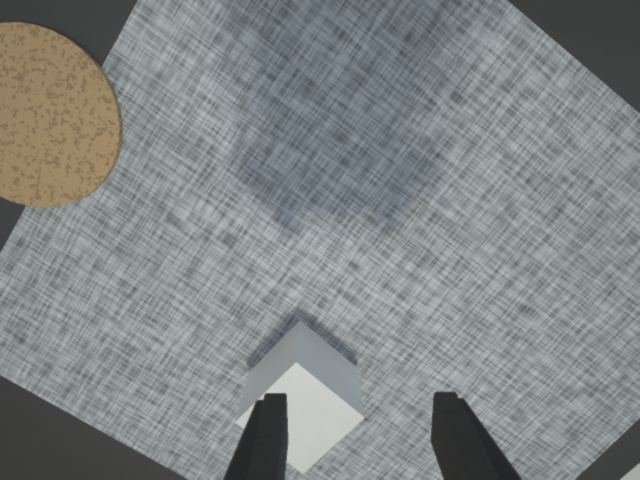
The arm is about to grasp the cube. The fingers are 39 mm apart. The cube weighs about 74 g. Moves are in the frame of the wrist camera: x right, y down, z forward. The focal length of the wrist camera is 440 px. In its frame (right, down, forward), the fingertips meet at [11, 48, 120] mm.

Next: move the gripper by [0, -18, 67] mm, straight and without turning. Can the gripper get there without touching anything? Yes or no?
Yes

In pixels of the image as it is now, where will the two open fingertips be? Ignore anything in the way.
[299, 311] and [391, 310]

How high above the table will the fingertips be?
50 mm
